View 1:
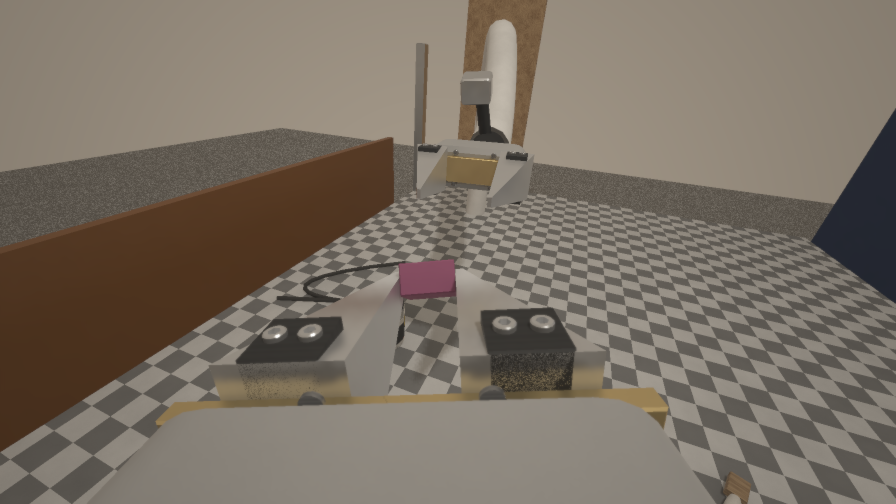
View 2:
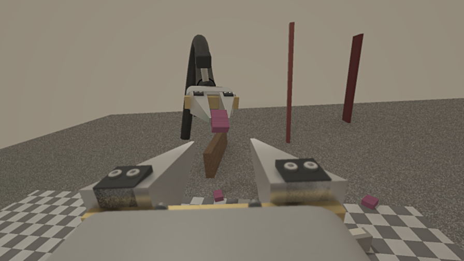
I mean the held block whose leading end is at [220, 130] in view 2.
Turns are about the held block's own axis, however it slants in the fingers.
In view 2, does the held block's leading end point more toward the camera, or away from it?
toward
